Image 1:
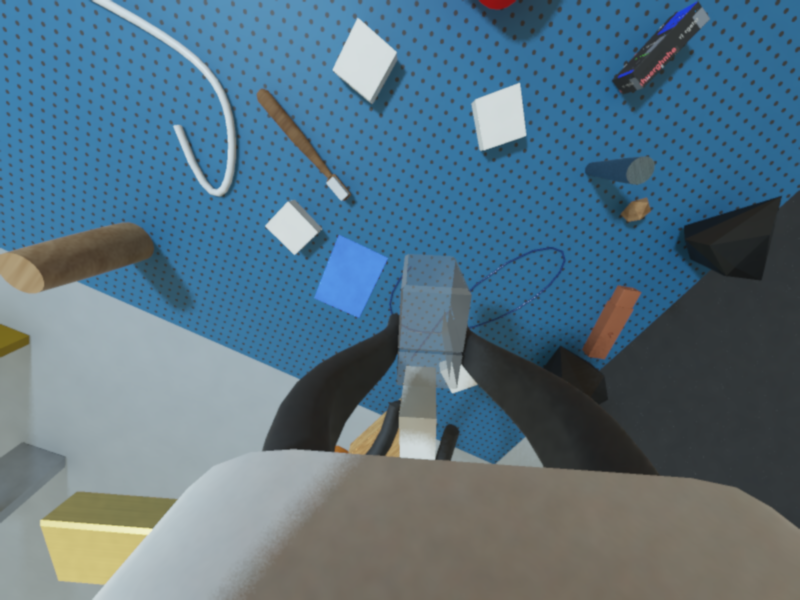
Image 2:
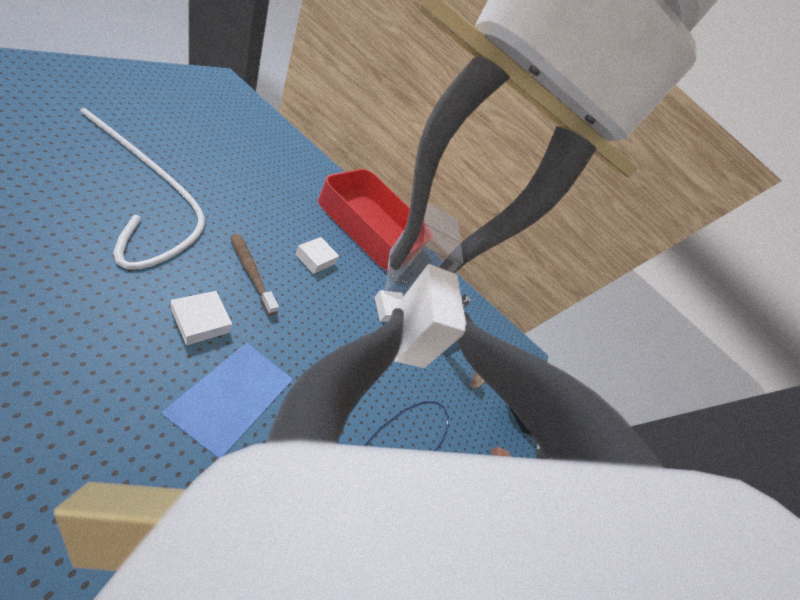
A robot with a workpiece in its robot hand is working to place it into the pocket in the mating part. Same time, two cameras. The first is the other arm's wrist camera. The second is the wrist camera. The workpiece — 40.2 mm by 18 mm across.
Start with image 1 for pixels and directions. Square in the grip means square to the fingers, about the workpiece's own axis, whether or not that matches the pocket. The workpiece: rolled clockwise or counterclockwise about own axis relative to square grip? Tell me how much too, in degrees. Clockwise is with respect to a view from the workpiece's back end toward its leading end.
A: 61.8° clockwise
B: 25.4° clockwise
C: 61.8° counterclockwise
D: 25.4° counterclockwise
B
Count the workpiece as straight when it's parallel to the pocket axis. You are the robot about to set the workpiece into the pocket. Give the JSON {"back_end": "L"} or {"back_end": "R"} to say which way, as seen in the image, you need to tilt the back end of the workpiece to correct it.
{"back_end": "L"}
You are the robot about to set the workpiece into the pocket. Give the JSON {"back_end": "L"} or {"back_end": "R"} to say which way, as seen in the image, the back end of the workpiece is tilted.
{"back_end": "R"}
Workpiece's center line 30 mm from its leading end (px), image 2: (427, 334)
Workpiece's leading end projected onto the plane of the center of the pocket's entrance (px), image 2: (424, 271)
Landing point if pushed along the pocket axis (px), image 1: (421, 362)
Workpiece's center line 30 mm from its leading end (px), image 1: (419, 429)
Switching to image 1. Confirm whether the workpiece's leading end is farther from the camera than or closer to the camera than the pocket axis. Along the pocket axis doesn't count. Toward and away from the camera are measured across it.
Closer
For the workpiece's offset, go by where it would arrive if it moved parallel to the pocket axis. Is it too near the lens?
Yes
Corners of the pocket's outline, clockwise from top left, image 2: (425, 249), (455, 264), (417, 303), (391, 292)
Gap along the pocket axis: 18 mm
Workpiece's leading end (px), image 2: (424, 291)
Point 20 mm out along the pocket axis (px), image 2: (420, 302)
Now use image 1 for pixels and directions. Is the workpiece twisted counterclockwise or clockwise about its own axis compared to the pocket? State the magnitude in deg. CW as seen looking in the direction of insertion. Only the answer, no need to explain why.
Counterclockwise, 3.3°
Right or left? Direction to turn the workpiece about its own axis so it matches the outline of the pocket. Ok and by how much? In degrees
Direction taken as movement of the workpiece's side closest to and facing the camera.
Right, 3.3°
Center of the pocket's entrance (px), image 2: (421, 279)
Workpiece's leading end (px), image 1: (419, 389)
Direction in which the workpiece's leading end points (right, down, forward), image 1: [-0.02, -0.92, -0.40]
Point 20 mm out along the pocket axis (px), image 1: (422, 384)
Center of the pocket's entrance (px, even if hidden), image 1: (425, 355)
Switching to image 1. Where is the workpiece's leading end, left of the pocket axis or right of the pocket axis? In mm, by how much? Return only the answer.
Left, 1 mm
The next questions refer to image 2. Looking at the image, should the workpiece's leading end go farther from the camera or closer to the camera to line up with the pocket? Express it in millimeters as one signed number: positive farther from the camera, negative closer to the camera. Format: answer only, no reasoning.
7
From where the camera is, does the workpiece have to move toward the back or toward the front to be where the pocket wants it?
back
